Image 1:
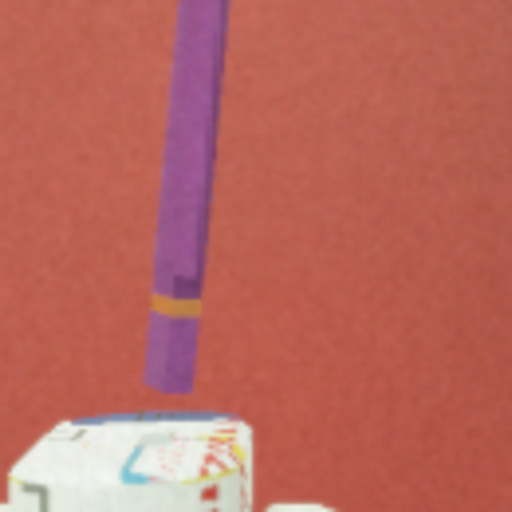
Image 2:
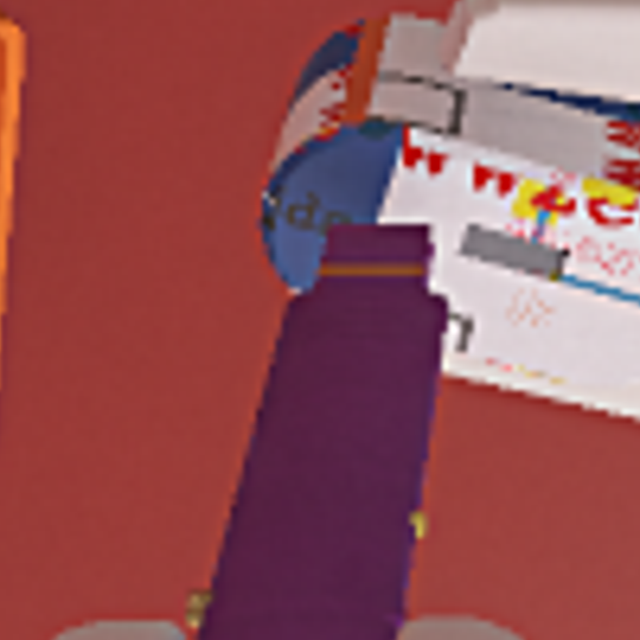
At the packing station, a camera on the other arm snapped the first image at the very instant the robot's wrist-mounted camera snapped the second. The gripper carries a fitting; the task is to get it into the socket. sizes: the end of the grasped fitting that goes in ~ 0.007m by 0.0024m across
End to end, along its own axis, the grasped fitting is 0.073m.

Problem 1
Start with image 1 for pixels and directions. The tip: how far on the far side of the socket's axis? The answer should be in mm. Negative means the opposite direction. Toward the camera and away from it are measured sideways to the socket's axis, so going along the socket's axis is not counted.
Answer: 9.0
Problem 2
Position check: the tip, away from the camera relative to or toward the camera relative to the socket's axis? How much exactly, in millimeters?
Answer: away, 9.0 mm
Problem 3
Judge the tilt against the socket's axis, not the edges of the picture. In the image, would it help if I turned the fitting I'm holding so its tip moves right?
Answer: Yes
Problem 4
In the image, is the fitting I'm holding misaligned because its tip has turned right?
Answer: No
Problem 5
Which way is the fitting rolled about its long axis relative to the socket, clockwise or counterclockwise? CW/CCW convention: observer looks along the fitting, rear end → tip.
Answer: counterclockwise
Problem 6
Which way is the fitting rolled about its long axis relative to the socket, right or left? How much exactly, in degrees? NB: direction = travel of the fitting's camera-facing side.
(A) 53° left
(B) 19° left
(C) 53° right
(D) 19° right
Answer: D
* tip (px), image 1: (167, 388)
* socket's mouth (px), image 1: (156, 439)
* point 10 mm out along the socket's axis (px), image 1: (155, 306)
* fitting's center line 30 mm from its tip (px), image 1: (201, 27)
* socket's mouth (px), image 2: (513, 253)
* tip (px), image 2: (382, 238)
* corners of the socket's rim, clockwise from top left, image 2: (468, 222), (570, 251), (558, 283), (457, 254)
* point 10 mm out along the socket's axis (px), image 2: (502, 338)
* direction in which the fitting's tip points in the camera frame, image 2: [0.00, -0.31, 0.95]
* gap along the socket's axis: 2.8 mm
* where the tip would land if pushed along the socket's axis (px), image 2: (387, 216)
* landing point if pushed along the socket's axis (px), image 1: (167, 422)
